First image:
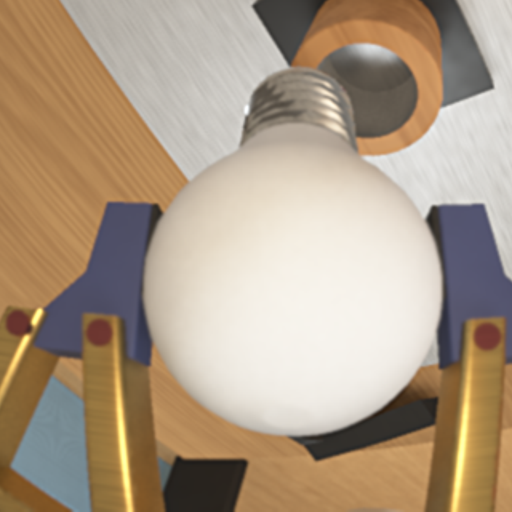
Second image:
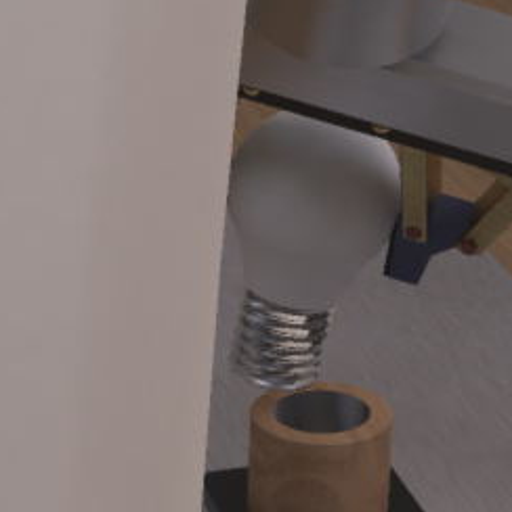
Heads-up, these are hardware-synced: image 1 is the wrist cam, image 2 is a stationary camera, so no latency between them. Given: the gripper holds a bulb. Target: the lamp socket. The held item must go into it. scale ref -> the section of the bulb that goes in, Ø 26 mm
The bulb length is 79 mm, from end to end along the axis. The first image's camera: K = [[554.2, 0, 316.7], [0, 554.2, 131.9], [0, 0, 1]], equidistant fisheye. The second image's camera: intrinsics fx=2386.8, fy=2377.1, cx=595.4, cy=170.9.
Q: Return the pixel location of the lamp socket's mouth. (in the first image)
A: (364, 93)
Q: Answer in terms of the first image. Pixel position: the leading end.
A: (299, 112)
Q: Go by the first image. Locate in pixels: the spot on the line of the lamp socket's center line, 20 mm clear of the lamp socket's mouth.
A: (354, 136)
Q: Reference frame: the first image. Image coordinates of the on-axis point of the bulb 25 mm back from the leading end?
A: (297, 174)
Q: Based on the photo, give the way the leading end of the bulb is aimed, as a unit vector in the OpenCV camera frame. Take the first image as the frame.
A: [0.00, -0.54, 0.84]
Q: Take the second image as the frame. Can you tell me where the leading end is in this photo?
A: (271, 370)
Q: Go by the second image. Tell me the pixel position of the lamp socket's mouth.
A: (321, 411)
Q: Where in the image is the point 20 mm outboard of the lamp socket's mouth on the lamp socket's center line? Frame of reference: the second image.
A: (324, 346)
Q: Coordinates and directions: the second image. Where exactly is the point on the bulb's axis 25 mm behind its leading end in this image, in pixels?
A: (291, 291)
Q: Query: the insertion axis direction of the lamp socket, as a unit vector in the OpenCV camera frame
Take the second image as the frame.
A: [-0.07, 0.94, 0.35]
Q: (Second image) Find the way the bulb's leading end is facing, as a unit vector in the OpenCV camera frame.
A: [-0.26, 0.90, 0.34]
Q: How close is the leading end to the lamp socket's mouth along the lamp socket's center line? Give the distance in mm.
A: 11.1 mm
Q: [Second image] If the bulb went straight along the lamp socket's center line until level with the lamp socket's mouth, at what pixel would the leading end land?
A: (270, 406)
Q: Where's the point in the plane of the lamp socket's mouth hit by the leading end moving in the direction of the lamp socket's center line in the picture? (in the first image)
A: (308, 90)
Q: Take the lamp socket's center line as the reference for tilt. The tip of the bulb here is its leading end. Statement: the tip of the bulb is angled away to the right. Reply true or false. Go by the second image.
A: false
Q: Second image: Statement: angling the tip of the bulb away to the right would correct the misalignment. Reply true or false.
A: true
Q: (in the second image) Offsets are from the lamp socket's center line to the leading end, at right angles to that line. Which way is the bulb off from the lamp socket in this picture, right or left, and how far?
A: Left, 14.1 mm
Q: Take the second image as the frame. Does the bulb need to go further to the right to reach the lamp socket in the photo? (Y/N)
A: Y
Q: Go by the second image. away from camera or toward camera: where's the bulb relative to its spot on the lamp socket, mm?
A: away from camera, 2.4 mm
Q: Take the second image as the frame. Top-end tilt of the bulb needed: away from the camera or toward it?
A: The top end needs tilting 1.6° away from the camera.
